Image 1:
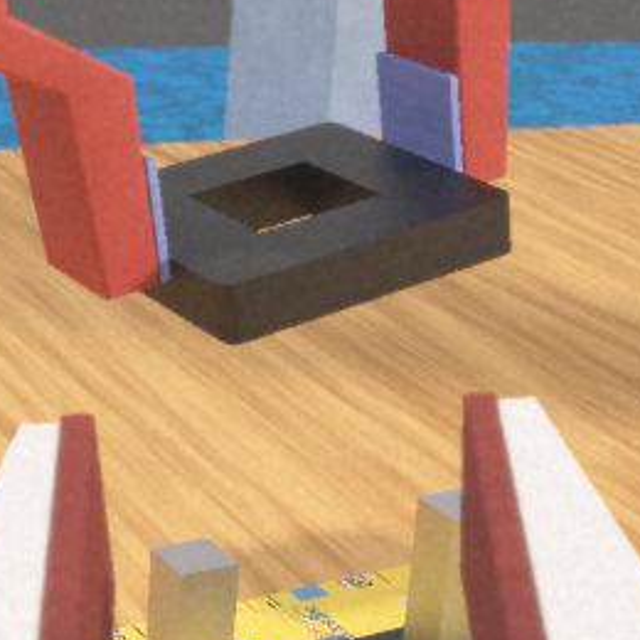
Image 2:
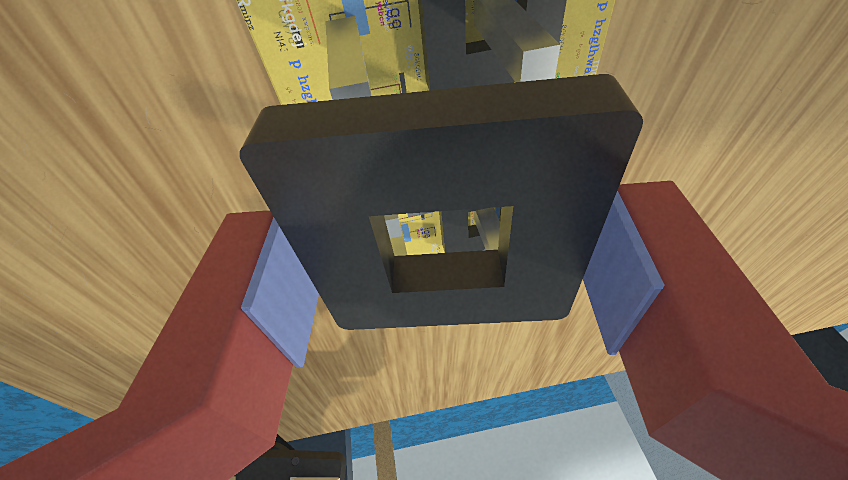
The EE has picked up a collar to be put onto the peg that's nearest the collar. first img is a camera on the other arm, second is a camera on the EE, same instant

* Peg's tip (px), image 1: [195, 555]
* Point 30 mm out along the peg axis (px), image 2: [363, 178]
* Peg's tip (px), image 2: [353, 103]
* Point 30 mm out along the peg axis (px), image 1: [207, 367]
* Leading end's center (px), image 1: [288, 251]
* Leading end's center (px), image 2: [442, 216]
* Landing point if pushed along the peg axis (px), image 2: [402, 90]
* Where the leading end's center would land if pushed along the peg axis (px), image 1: [266, 538]
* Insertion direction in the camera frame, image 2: [-0.19, -0.74, 0.64]
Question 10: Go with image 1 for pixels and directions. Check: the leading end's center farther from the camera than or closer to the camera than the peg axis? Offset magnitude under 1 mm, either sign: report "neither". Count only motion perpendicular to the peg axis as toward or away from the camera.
Farther
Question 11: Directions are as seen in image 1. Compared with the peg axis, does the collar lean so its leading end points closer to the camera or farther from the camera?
Farther
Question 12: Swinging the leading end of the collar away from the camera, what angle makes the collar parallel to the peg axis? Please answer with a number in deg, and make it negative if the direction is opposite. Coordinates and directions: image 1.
-5.2
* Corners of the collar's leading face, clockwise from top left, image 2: [253, 106], [622, 70], [557, 284], [345, 295]
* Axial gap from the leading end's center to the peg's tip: 46.0 mm
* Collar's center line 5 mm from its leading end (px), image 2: [443, 238]
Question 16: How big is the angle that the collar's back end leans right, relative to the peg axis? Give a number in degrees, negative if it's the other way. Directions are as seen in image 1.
-9.6
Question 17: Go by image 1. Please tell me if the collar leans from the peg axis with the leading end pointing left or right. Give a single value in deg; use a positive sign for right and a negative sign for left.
9.6
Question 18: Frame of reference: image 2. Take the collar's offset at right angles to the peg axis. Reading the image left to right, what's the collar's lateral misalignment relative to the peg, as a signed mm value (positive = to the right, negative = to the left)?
+13.0 mm
